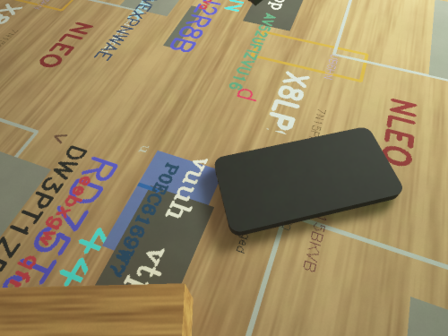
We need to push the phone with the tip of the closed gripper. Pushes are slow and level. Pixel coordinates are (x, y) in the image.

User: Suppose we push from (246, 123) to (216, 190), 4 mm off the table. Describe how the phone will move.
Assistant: It slides, and turns counterclockwise by about 20° (seen from above).
